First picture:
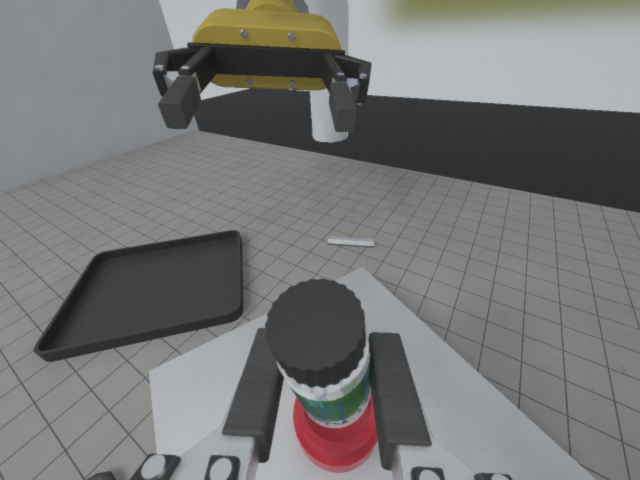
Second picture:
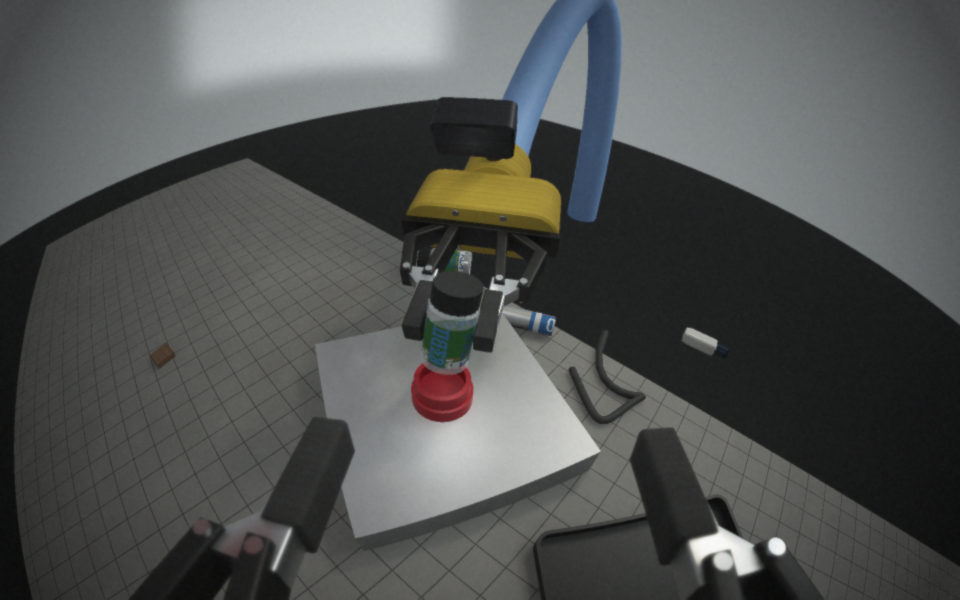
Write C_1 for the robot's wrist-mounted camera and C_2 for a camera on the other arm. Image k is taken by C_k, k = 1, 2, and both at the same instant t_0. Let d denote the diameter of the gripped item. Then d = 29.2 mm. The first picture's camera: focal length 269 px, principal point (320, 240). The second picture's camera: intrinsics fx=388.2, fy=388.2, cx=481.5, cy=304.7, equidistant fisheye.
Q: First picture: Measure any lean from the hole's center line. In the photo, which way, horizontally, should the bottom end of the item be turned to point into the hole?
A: Left
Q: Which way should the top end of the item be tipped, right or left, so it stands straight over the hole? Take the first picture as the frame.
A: It should be tipped right.
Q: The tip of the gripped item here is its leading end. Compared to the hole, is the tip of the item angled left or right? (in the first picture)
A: Right.
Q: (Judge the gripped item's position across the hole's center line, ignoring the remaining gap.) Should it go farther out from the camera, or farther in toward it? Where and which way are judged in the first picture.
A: Farther out from the camera, 1 mm.
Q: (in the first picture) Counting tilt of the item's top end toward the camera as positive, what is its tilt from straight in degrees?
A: 6.0°
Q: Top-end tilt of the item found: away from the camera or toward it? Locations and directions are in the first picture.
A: The top end is tilted 6.0° toward the camera.
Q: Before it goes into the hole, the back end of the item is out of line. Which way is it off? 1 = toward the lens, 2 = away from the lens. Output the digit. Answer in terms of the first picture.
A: 1
